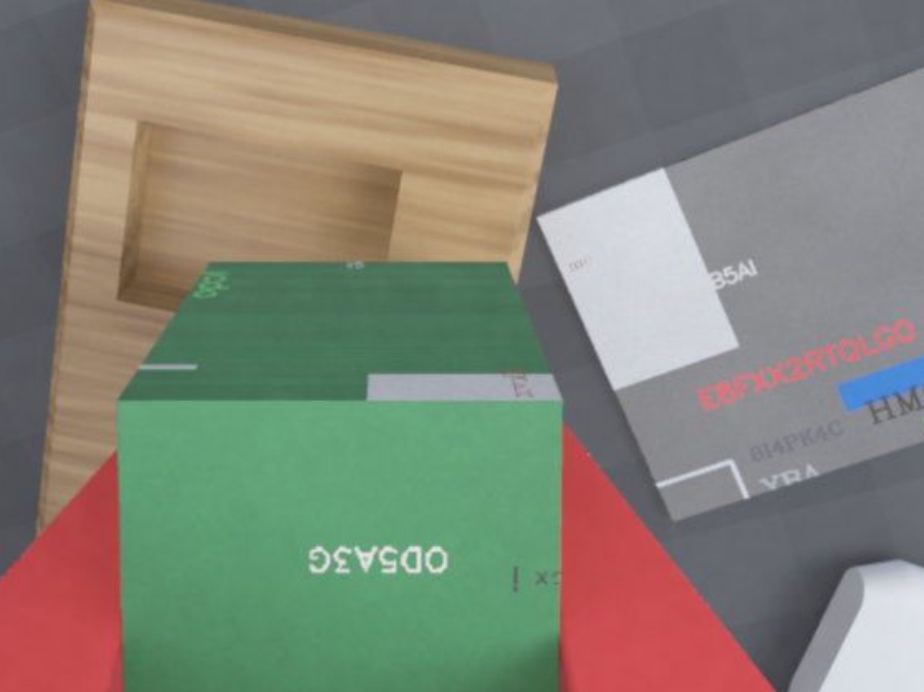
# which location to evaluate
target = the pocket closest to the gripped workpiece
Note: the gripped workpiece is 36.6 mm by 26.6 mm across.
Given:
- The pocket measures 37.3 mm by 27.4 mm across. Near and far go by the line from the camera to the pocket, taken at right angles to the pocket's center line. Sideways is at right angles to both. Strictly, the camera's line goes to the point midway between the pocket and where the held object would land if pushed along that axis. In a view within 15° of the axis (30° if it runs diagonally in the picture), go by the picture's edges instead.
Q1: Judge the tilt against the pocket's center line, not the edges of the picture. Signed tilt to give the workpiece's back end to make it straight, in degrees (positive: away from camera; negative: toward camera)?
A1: +8°
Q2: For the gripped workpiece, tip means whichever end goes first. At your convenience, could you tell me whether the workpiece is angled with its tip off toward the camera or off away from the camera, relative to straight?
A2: Away
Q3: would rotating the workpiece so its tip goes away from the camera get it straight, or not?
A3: no
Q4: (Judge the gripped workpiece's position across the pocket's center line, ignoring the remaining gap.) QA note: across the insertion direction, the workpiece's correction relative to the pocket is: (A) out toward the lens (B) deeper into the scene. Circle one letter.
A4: A
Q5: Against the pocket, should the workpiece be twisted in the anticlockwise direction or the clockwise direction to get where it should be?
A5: clockwise
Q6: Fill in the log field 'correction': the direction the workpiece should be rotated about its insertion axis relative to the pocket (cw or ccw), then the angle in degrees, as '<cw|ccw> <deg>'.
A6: cw 10
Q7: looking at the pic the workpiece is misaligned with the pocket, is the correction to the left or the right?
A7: to the left
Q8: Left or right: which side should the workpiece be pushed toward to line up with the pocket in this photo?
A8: left
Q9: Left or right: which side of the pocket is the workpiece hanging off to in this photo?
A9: right
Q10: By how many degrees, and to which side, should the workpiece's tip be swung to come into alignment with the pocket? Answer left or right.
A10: 3 degrees, right
